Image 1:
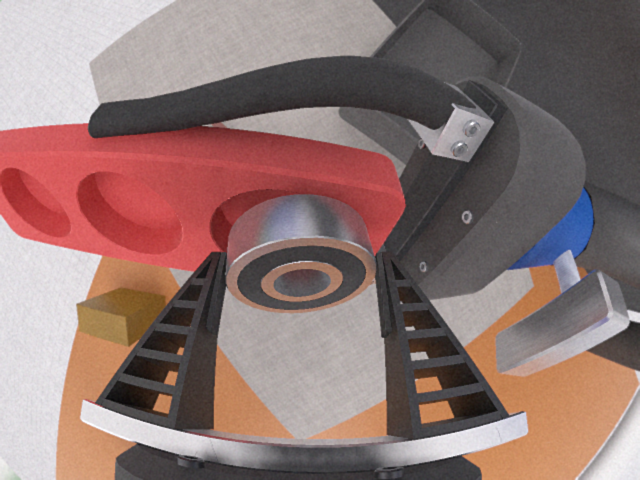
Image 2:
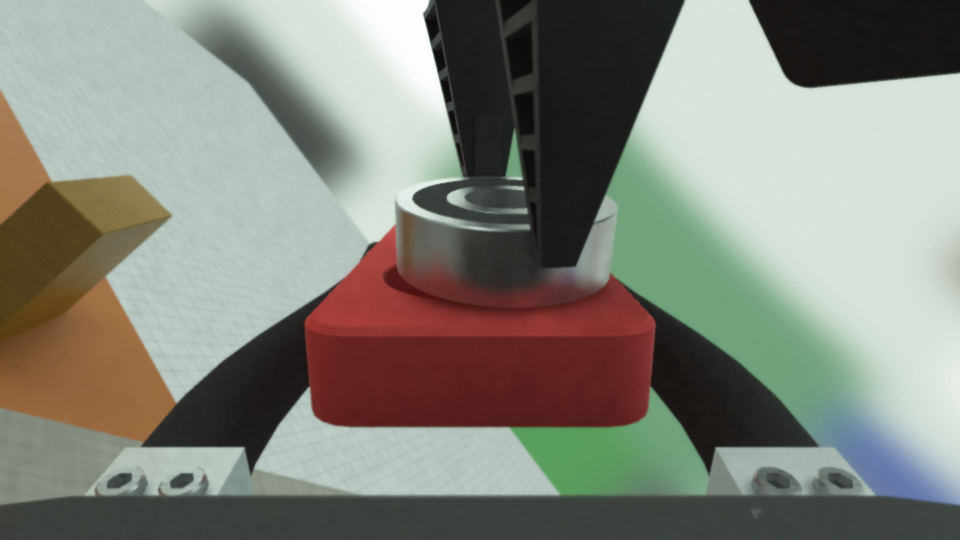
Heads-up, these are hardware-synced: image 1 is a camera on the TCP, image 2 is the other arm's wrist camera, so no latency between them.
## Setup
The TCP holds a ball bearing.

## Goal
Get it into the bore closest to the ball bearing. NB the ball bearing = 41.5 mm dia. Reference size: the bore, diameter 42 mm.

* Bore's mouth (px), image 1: (276,239)
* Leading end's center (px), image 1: (298,245)
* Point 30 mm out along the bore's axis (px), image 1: (266,332)
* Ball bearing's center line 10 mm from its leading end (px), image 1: (301,274)
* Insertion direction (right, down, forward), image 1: [0.00, -0.80, 0.60]
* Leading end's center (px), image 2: (502,263)
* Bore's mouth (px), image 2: (484,272)
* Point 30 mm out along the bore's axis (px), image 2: (485,125)
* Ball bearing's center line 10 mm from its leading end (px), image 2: (505,214)
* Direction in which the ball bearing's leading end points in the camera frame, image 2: [-0.03, 0.93, 0.36]
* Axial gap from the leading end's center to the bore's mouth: 4 mm
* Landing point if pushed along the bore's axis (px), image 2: (502,280)
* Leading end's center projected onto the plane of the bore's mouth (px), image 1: (298,235)

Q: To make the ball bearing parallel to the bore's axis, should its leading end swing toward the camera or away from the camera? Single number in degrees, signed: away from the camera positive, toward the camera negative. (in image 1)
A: -1

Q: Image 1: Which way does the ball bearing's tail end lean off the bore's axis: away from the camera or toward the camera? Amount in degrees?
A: Toward, 1°

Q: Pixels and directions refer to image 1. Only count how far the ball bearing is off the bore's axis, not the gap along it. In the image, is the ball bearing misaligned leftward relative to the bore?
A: No

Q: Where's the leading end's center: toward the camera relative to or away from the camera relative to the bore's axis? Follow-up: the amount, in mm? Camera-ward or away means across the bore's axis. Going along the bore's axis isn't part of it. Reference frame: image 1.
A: Toward, 3 mm

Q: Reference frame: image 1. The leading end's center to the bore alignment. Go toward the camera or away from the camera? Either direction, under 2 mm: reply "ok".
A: Away

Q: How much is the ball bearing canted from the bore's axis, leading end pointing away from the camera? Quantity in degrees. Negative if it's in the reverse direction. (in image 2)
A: +7

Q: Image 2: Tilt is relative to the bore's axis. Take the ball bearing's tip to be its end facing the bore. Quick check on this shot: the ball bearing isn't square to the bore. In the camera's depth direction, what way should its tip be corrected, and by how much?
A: Toward the camera, 7°
